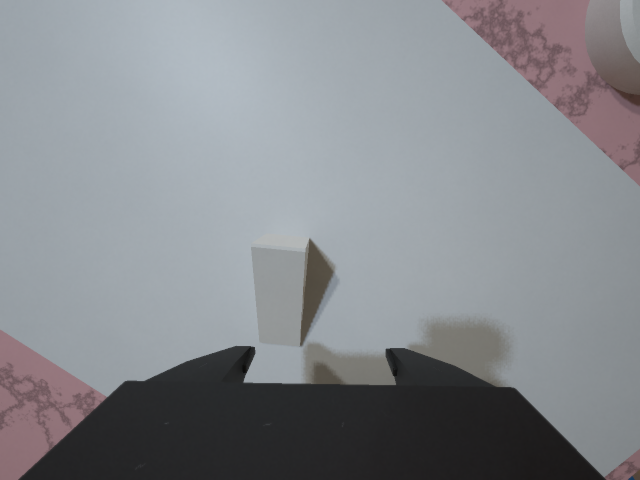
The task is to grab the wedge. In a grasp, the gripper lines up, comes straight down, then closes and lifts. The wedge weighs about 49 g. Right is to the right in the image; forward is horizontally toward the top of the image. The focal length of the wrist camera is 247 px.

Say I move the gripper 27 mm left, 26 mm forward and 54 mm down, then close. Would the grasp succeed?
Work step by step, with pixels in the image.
Open fingertips: (236, 268) and (329, 269)
Their height above the table: 8 mm
Way in: clear.
The fingers overlap it by 22 mm from their tips.
Width at the pads: 30 mm
Once gripped, the pads press on it about 5° from head-on.
Weight: about 49 g
Center of mass: (282, 281), 8 mm horizontally from the middle of where it's gripped
The pads can hold that.
Answer: Yes
